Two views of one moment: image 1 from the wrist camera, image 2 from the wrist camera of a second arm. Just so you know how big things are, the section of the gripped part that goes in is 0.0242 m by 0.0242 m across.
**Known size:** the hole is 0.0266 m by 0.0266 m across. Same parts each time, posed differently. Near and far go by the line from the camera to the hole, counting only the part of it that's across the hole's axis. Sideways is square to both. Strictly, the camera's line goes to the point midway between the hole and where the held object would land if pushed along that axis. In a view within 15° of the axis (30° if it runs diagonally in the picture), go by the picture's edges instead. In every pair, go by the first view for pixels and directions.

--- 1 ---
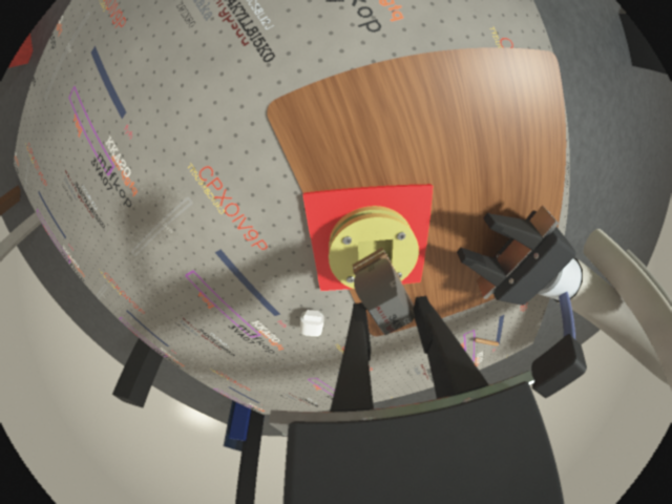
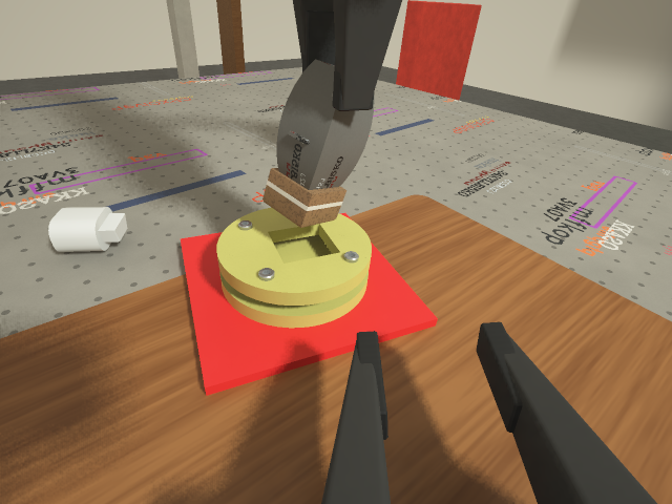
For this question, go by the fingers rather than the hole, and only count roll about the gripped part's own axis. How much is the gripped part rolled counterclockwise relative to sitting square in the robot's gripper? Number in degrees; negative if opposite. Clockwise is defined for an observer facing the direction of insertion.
27
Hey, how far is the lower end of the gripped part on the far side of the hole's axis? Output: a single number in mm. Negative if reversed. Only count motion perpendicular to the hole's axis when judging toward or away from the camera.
0.4
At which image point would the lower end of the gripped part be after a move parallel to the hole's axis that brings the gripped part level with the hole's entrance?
x=372, y=256
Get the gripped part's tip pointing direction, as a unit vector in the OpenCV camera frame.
[0.02, -0.32, 0.95]

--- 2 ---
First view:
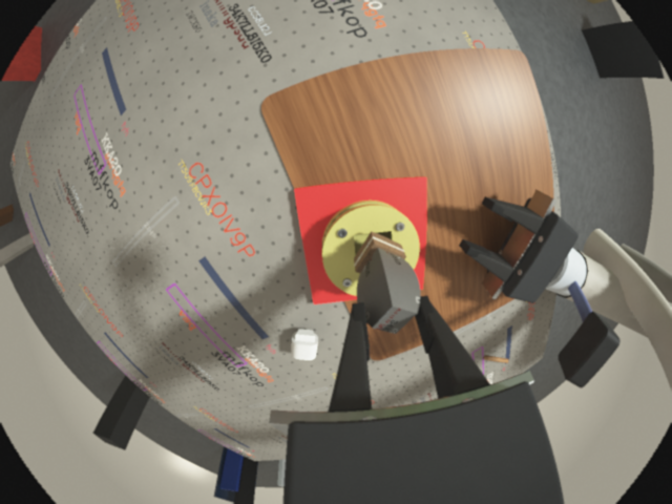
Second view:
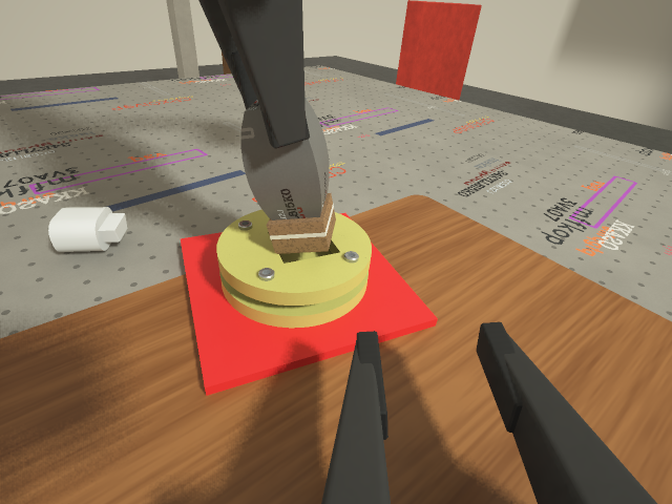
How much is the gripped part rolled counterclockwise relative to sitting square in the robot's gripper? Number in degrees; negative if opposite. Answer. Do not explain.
-31
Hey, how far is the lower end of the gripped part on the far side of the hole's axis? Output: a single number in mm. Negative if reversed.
-0.6
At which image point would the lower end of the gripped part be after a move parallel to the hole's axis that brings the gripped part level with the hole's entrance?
x=376, y=248
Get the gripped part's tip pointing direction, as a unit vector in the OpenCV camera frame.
[-0.01, -0.58, 0.82]

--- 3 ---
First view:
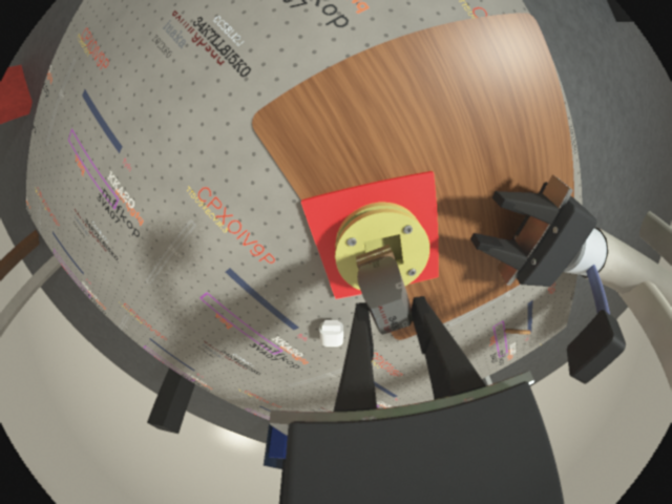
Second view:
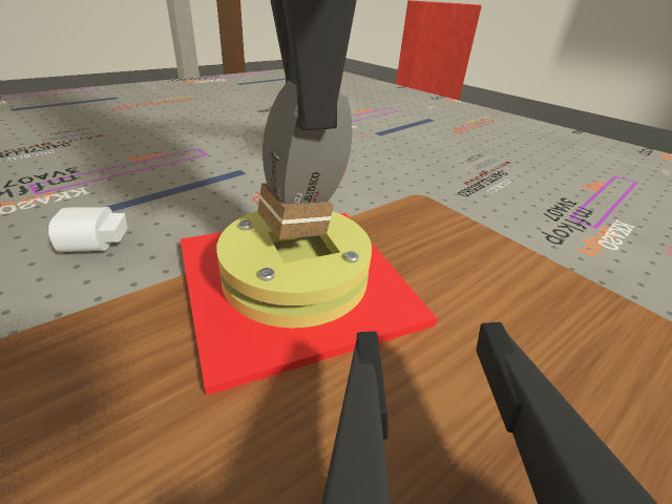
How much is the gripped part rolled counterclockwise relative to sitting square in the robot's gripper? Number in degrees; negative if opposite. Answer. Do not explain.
18
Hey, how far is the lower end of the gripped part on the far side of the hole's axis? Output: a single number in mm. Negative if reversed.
3.0
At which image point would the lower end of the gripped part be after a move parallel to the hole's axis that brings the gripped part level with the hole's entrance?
x=376, y=259
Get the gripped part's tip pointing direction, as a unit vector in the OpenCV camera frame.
[0.04, -0.38, 0.92]

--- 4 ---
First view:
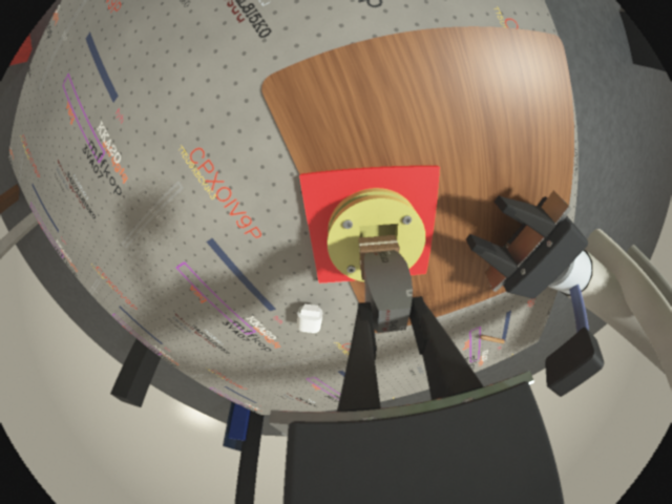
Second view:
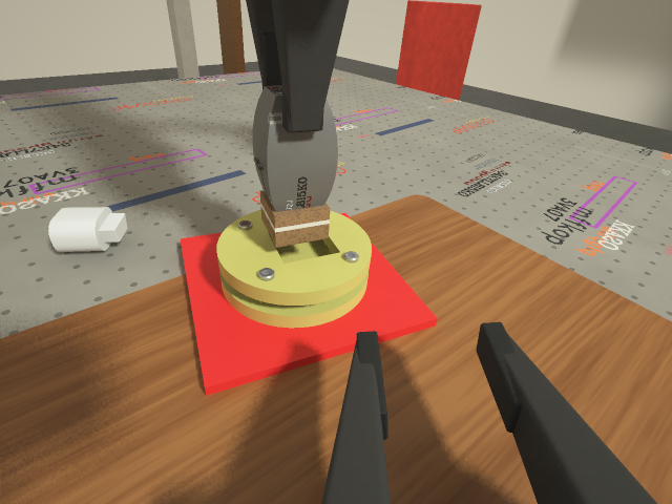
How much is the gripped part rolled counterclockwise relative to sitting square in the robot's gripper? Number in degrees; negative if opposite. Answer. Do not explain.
0
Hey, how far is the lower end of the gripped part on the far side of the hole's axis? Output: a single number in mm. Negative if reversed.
2.8
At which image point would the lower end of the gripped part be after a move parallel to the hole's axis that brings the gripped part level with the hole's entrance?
x=375, y=245
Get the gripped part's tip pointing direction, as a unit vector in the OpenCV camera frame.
[-0.01, -0.58, 0.82]

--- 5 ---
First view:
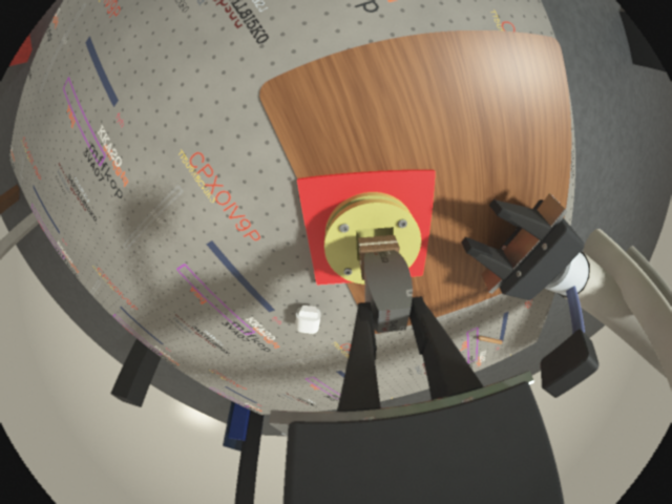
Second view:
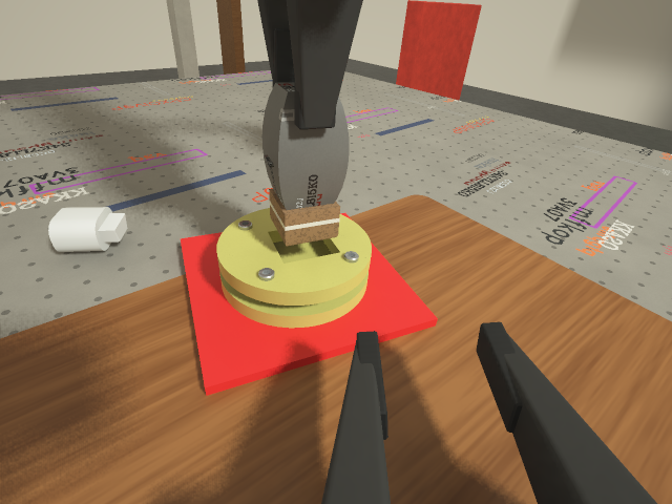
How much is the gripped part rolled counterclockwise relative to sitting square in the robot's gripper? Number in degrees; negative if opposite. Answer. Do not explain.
0
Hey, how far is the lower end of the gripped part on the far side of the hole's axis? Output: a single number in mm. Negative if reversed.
0.0
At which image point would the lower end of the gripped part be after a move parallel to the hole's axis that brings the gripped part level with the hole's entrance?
x=375, y=244
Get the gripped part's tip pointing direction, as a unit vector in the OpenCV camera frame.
[-0.01, -0.58, 0.82]
